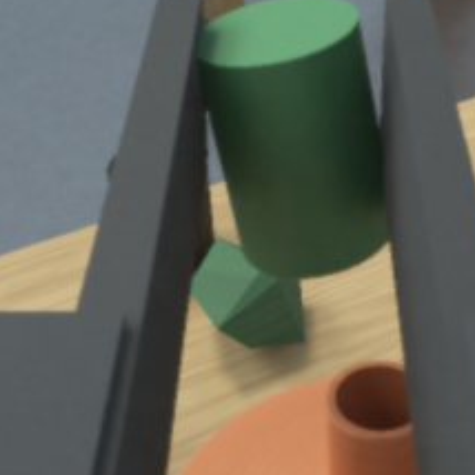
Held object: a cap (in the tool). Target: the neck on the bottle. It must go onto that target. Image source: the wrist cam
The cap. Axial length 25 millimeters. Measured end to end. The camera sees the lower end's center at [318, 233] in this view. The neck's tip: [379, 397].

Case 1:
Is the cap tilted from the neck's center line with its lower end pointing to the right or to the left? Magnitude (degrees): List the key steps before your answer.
Lower end at [318, 233]
20 mm back along its center line: [283, 71]
If it were straight, that would be at [312, 73]
The difference has a component of 29.1 px to the left
At about 9.66 px/mm, that's 29.1 / 9.66 = 3.0 mm
Its top leans asin(3.0 / 20) = 9° that way, so its lower end points to the right
Answer: Right, 9°
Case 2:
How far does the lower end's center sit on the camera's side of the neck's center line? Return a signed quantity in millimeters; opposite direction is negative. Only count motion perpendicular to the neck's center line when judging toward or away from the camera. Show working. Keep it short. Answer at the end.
Lower end at [318, 233], neck at [379, 397]
Gap along the axis ≈ 17.9 mm
Pushed straight on, it lands at [323, 358]
Its miss has a component of 39.1 px further from the camera
Scale that way ≈ 6.24 px/mm
Offset = 39.1 / 6.24 = 6.3 mm
Answer: -6.3
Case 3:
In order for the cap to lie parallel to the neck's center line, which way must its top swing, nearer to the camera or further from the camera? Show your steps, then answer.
If it were straight, the cap would be seen about 54° from end-on
It's seen about 58° from end-on
Its top leans 58 - 54 = 4° further from the camera, so its lower end points nearer to the camera
Answer: Nearer
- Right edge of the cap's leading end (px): [396, 221]
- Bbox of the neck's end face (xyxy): [325, 358, 434, 439]
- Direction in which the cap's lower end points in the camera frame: [0.19, 0.91, 0.37]
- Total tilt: 9°
